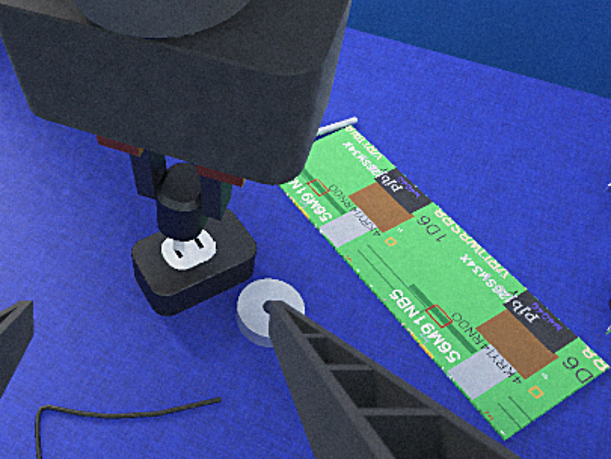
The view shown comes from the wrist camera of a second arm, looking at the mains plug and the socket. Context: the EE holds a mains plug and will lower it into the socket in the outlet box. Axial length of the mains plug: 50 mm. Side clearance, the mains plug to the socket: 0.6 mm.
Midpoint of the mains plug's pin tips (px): (183, 240)
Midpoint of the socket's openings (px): (188, 247)
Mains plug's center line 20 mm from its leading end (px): (183, 219)
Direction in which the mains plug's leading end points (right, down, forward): [0.01, 0.57, 0.82]
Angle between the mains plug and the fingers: 5 deg
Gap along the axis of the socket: 4.5 mm
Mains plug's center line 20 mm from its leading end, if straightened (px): (182, 217)
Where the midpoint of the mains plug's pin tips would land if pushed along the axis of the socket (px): (183, 245)
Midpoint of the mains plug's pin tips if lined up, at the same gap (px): (188, 242)

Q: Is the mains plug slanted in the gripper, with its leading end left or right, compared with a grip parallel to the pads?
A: Left

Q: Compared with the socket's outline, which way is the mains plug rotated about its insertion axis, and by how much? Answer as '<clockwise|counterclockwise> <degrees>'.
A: counterclockwise 39

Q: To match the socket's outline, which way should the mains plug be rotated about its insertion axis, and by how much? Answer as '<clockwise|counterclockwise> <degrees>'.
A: clockwise 39

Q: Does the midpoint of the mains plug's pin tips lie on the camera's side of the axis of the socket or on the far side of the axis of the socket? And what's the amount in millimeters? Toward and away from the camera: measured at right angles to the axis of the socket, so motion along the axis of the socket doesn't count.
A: 1.6 mm to the far side

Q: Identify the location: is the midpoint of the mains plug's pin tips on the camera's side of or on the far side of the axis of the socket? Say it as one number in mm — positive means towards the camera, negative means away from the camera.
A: -1.6

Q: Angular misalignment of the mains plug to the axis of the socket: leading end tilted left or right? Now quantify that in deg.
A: 1 deg left

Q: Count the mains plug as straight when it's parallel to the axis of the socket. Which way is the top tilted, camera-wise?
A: Toward the camera.

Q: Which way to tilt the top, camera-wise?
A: Away from the camera.

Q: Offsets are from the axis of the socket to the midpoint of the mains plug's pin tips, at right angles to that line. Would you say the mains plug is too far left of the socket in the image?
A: Yes

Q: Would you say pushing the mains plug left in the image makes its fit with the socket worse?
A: Yes
